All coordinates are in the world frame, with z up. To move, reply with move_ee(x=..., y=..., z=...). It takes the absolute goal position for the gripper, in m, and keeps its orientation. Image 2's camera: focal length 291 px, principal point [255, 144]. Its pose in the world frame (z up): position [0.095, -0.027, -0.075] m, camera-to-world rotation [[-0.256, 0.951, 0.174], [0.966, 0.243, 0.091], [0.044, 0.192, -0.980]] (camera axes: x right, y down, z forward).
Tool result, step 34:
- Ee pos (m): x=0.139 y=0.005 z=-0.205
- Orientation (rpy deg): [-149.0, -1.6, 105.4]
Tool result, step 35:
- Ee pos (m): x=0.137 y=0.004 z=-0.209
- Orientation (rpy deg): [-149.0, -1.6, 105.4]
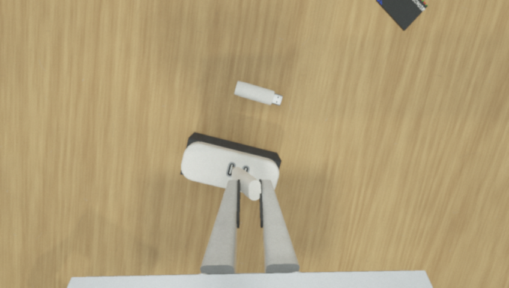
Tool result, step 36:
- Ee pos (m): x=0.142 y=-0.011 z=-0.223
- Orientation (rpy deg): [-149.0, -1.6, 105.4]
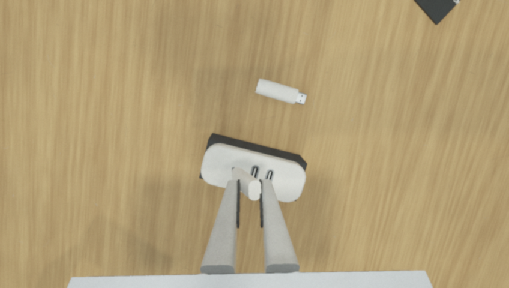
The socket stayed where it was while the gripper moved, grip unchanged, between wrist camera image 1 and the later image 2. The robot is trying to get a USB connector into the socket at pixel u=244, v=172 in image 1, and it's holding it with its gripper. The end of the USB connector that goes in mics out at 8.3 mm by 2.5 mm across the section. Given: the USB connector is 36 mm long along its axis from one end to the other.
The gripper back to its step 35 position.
move_ee(x=0.137, y=0.004, z=-0.209)
